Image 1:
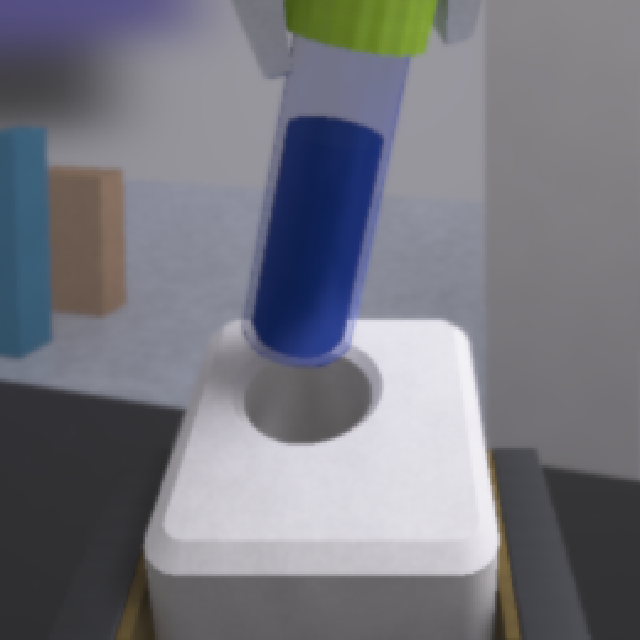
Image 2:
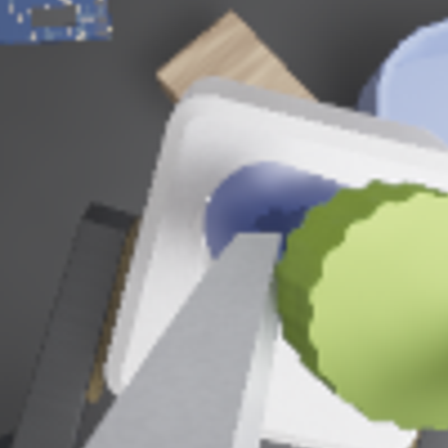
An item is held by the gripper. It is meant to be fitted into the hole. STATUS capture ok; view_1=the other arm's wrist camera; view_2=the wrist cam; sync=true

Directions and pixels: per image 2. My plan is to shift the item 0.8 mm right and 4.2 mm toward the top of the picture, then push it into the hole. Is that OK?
Not yet. That move goes the wrong way. Swing the item's tail end 12° left and 4° toward the bottom of the picture, pivoting on its tip. Shift the item 0.8 mm right and 4.2 mm toward the bottom of the picture. Then slide it straight in.
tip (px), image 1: [296, 337]
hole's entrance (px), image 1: [307, 386]
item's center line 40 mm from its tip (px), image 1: [350, 54]
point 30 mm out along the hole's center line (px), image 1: [300, 182]
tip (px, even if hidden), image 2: [267, 224]
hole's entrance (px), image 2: [274, 250]
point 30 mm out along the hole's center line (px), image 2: [279, 317]
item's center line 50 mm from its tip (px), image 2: [416, 305]
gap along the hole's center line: 4.6 mm
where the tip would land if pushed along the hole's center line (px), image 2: [266, 216]
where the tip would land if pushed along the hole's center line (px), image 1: [297, 366]
